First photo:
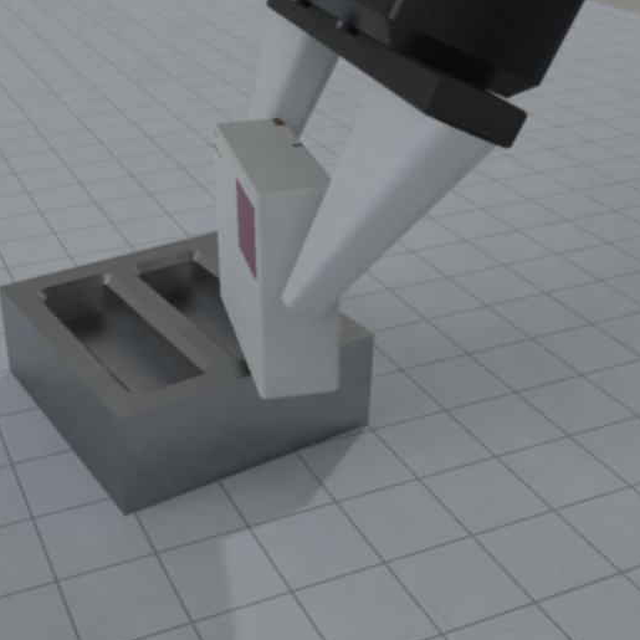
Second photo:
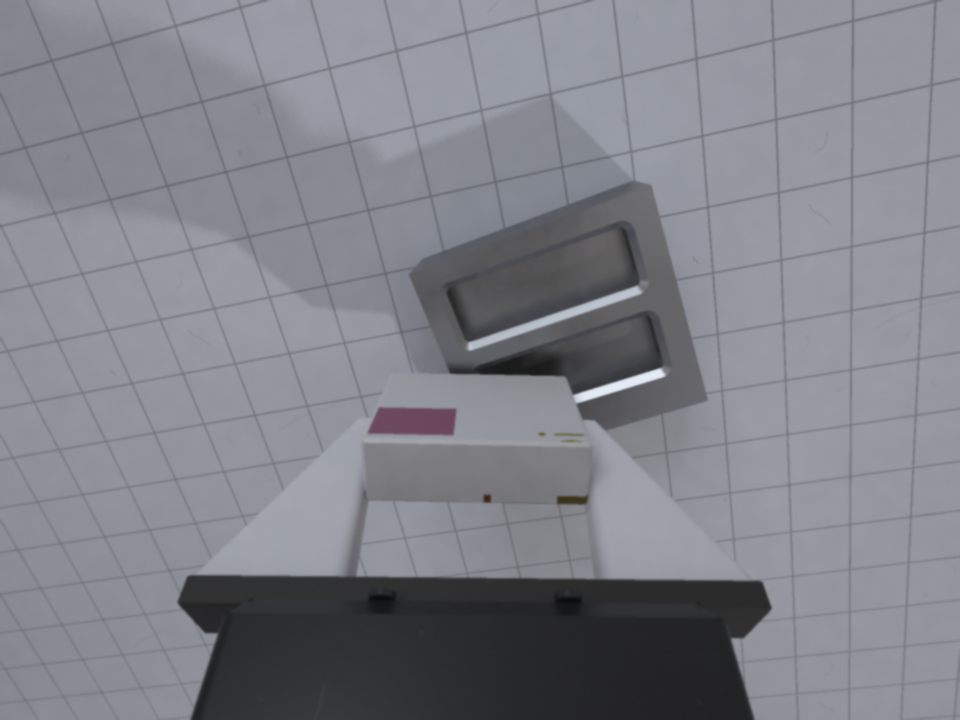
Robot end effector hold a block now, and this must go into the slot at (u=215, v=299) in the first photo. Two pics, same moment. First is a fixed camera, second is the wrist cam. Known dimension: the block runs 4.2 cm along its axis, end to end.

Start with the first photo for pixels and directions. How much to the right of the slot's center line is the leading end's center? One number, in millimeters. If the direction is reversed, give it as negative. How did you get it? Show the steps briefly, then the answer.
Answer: Leading end at (274, 340), slot at (215, 299)
Gap along the axis ≈ 2.8 mm
Pushed straight in, it lands at (274, 351)
Its miss has a component of 58.5 px to the right
Scale that way ≈ 4.38 px/mm
Offset = 58.5 / 4.38 = 13.4 mm
=> 13.4

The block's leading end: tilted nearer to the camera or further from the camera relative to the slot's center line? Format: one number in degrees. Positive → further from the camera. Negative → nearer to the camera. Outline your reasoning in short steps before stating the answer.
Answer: Leading end at (274, 340)
30 mm back along its center line: (271, 208)
If it were straight, that would be at (276, 211)
The difference has a component of 3.1 px further from the camera
At about 1.93 px/mm, that's 3.1 / 1.93 = 1.6 mm
Its tail end leans asin(1.6 / 30) = 3° that way, so its leading end points nearer to the camera
=> -3

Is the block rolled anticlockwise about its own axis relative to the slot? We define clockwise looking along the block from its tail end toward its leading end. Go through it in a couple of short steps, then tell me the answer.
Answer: Across its leading end, its midline runs from (242, 343) to (306, 336)
Matched to the slot, that would run from (246, 349) to (301, 331)
So it's rolled about 22° clockwise
=> No

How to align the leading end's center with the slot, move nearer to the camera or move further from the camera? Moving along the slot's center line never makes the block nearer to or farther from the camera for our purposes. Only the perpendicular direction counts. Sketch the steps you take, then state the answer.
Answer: The first photo: leading end at (274, 340), slot at (215, 299)
The second photo: leading end at (478, 399), slot at (570, 371)
Let g be the gap along the axis, d the offset away from the first photo's camera, and s the offset to the right in the first photo
s ≈ 13.3 mm
In the first photo it looks -9.0 mm out along the axis: 0.88 g + 0.47 d - 0.01 s = -9.0
In the second photo it looks -27.6 mm across the axis (right is positive): 0.9 d - 0.44 s = -27.6
Solving: g = 2.8 mm, d = -24.2 mm
=> Further

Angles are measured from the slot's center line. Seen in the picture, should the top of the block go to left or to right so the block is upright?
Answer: right

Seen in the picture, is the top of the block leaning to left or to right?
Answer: left

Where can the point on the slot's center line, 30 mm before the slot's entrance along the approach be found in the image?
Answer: (213, 181)

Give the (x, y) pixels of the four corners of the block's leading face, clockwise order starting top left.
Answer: (223, 298), (282, 291), (335, 391), (264, 399)

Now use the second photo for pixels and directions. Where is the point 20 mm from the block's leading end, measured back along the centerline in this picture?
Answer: (477, 429)

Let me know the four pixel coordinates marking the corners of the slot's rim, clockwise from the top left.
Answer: (476, 372), (651, 315), (666, 369), (496, 421)

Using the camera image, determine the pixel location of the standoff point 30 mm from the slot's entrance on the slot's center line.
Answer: (580, 417)

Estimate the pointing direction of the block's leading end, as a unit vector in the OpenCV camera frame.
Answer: [0.01, -0.33, 0.95]

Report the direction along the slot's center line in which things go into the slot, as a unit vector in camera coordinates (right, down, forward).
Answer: [0.07, -0.35, 0.94]

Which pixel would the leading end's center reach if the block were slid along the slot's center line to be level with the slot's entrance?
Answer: (478, 395)
